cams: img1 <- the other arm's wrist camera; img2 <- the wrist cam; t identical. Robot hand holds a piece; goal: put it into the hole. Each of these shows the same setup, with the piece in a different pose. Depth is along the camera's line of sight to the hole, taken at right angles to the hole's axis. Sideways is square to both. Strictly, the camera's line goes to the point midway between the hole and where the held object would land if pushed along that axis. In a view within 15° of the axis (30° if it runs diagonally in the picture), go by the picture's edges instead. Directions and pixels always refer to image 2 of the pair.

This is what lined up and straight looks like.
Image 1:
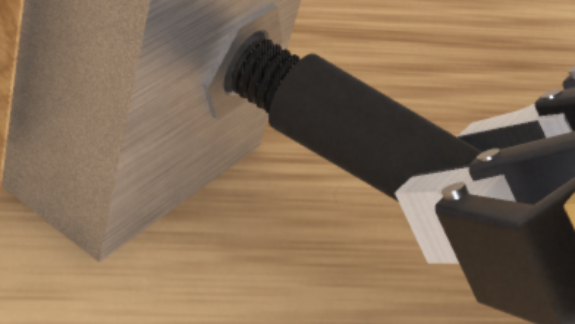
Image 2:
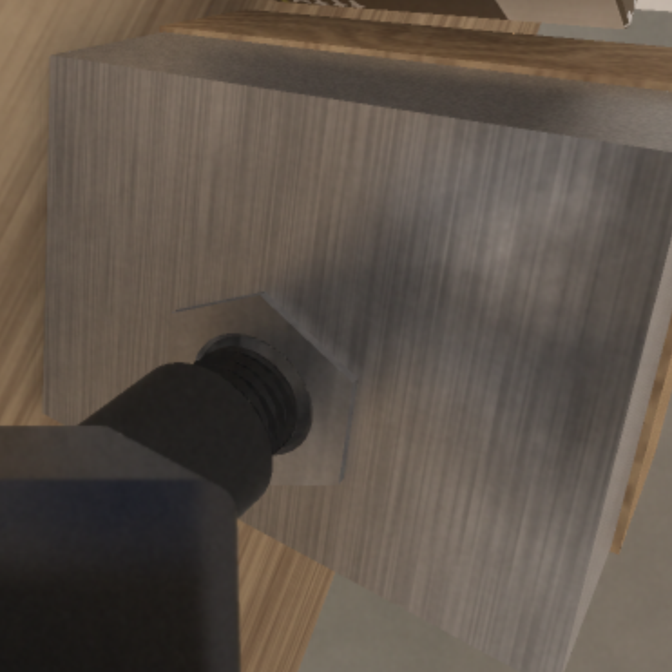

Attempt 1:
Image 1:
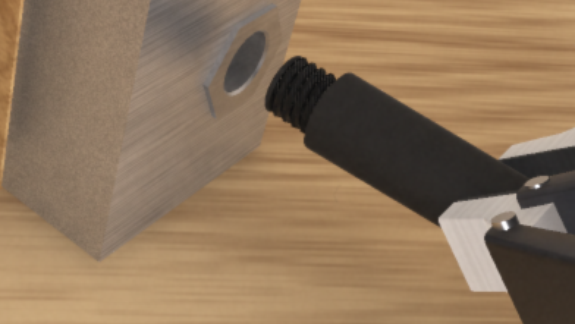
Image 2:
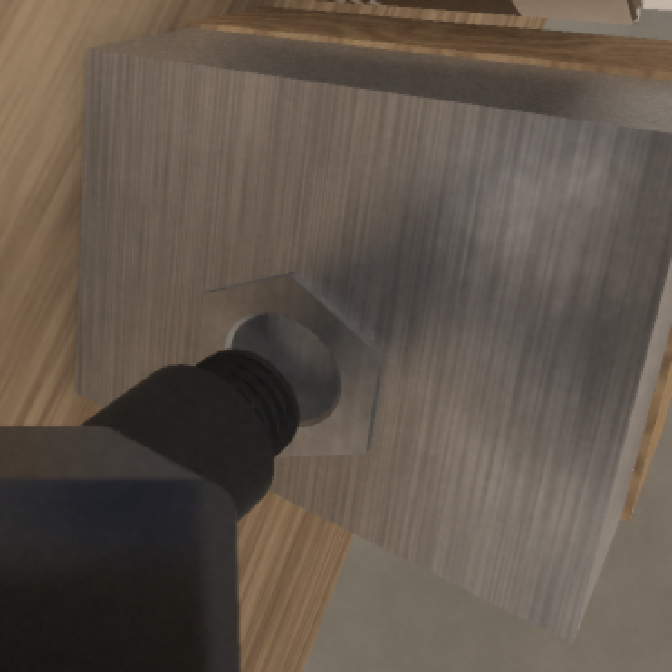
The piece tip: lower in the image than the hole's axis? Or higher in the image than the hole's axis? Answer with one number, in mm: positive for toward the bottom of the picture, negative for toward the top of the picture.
+0.4
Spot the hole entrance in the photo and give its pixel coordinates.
[279, 369]

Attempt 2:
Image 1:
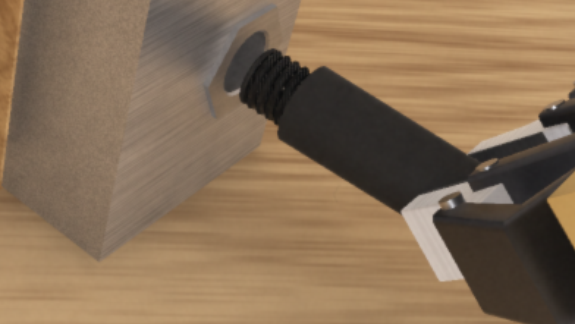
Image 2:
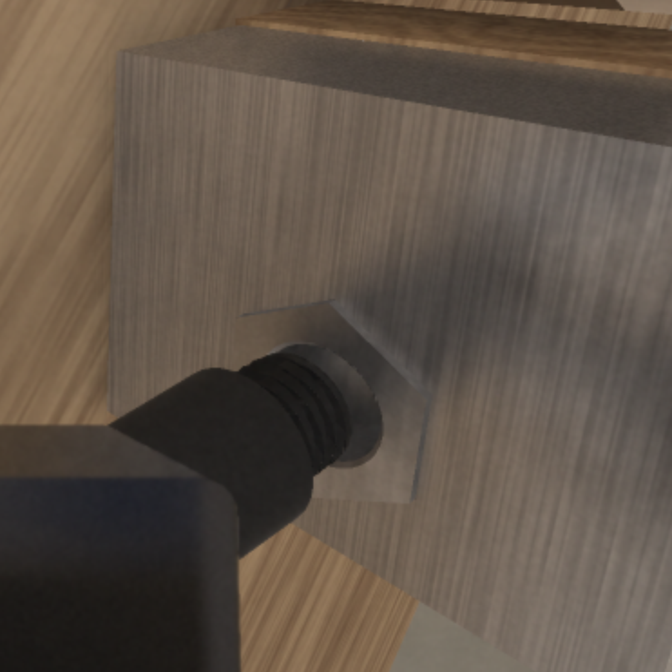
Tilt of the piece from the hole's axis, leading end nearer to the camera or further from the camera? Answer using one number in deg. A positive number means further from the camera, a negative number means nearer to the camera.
-2
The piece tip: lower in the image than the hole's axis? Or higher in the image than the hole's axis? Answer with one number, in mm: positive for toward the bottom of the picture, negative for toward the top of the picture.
-1.1
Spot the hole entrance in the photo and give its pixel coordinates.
[317, 404]

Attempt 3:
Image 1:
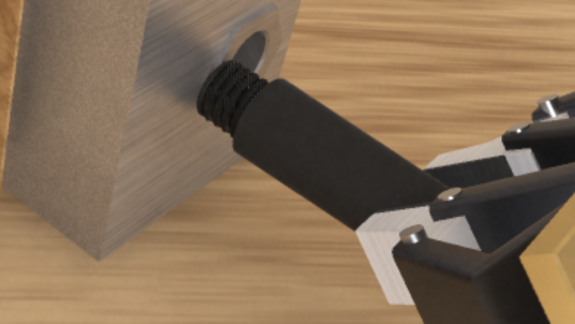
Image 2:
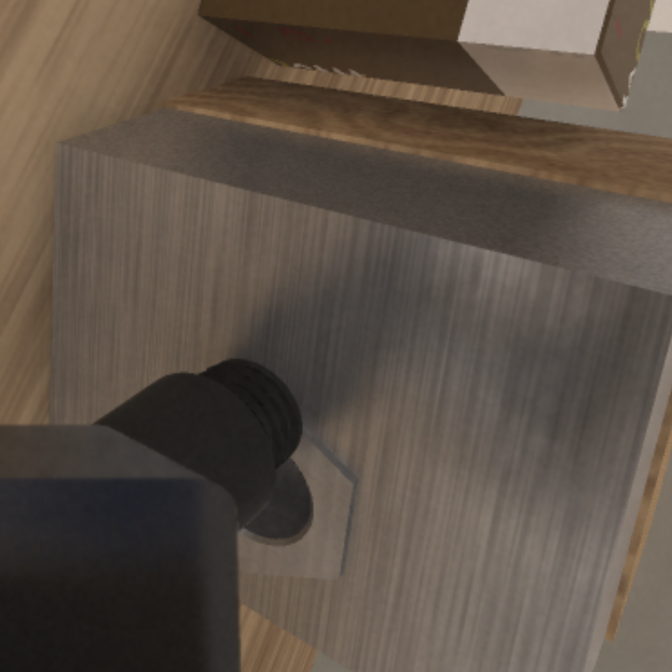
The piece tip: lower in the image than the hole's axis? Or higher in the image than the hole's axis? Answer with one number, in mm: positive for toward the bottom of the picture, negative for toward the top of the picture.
-7.4
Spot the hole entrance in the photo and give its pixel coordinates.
[251, 485]

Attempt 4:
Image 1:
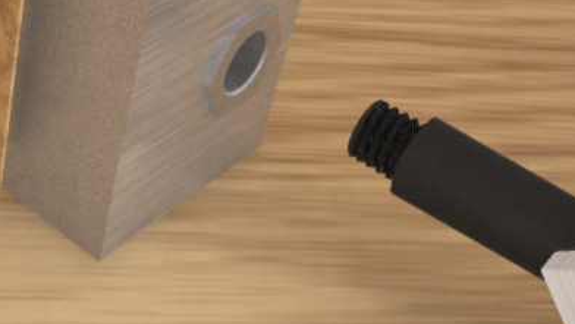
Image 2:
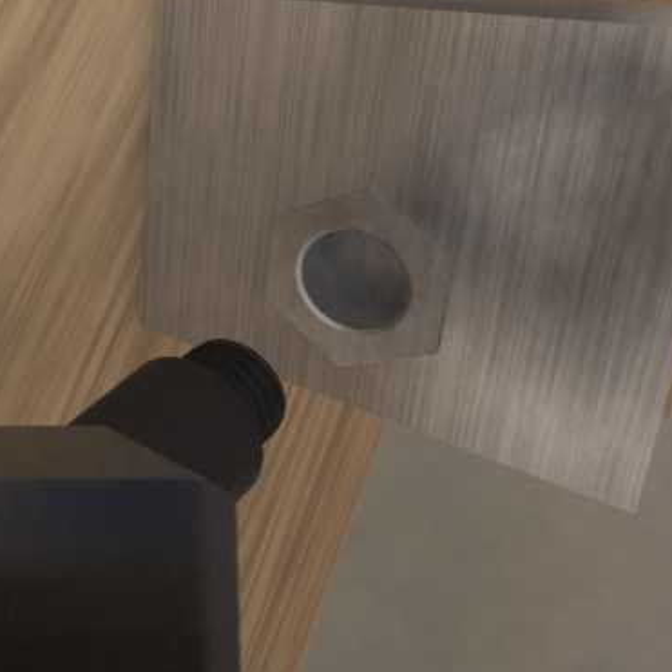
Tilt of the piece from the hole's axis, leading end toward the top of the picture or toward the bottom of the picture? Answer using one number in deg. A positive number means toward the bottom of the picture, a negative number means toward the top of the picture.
-1
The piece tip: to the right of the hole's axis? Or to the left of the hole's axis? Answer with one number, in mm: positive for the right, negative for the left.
-4.8
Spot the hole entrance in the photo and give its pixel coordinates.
[351, 281]

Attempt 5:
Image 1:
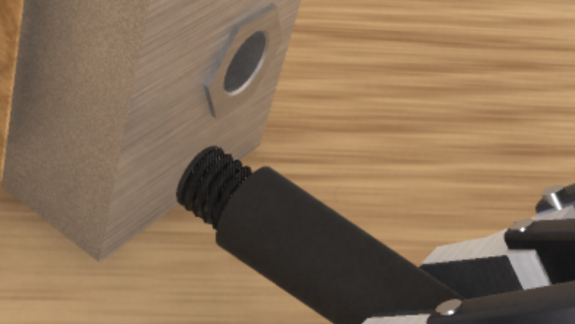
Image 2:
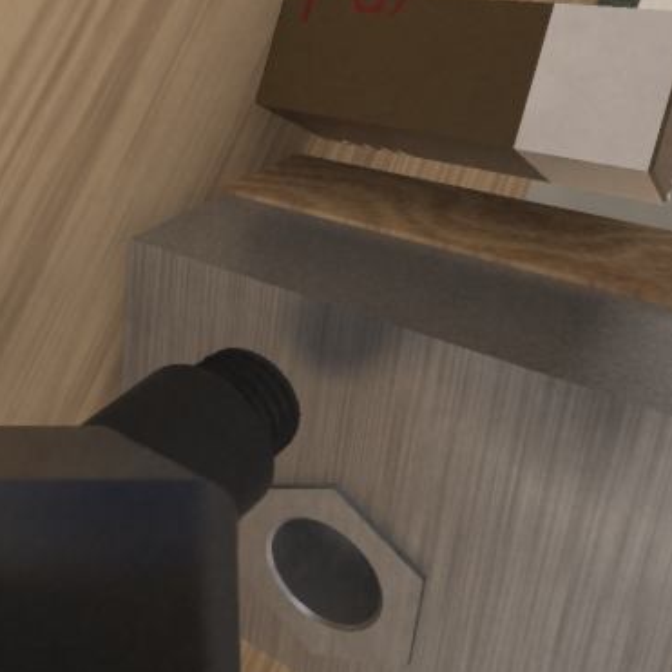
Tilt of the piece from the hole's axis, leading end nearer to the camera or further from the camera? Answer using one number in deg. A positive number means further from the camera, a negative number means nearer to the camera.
0
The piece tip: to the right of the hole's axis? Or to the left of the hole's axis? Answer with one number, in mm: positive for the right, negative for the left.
-22.8
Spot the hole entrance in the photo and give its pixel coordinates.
[321, 573]
